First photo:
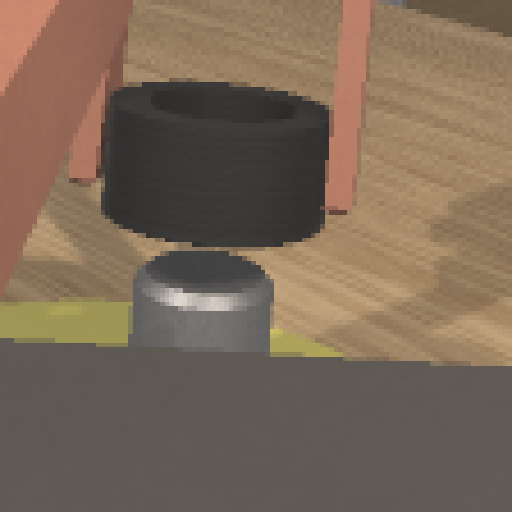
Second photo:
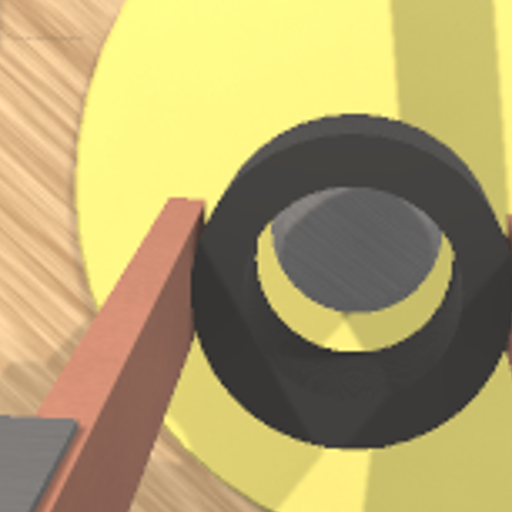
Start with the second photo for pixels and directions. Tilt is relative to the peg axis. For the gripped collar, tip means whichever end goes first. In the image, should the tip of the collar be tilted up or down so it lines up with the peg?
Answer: down

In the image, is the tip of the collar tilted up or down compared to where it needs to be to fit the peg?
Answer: up

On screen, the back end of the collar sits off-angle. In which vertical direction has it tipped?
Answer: Down

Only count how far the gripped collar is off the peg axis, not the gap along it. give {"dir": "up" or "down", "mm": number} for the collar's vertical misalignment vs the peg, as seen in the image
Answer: {"dir": "down", "mm": 2.1}

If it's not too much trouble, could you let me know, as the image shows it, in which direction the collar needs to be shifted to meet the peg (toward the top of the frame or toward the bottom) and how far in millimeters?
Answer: Toward the top of the frame, 2.1 mm

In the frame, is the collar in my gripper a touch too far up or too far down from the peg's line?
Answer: down
